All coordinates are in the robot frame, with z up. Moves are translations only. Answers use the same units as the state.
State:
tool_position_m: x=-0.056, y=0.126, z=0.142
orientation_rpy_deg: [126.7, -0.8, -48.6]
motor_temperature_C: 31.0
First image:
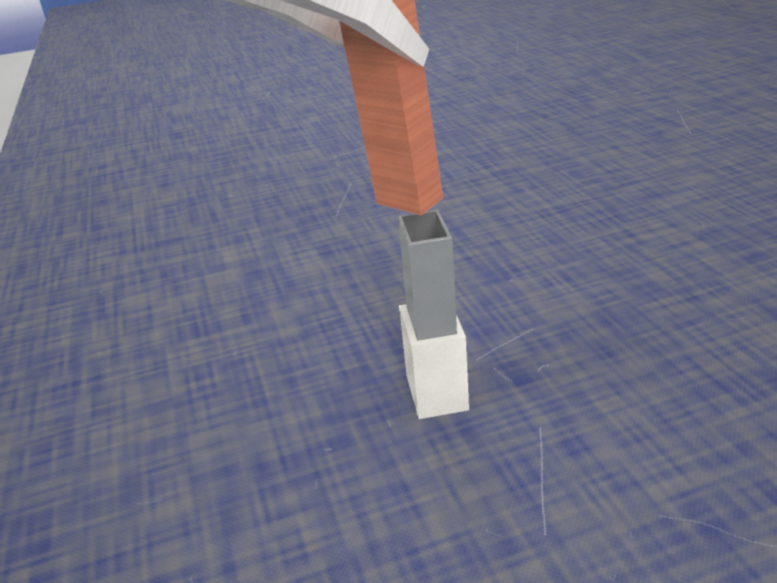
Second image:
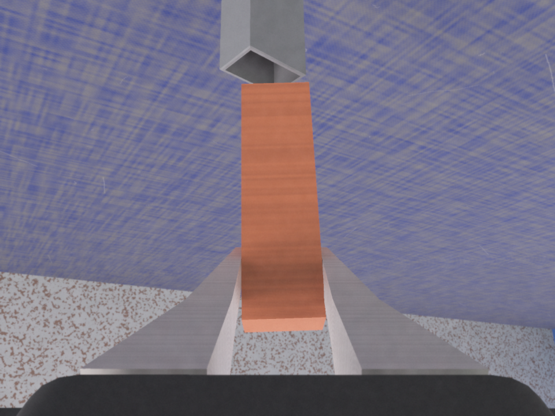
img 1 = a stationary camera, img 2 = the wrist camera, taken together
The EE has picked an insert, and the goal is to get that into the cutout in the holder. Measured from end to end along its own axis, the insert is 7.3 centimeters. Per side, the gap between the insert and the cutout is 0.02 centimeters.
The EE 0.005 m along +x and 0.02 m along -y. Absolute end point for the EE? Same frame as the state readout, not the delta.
x=-0.051, y=0.106, z=0.142

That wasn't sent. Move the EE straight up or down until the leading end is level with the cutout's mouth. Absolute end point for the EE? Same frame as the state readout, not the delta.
x=-0.056, y=0.126, z=0.132
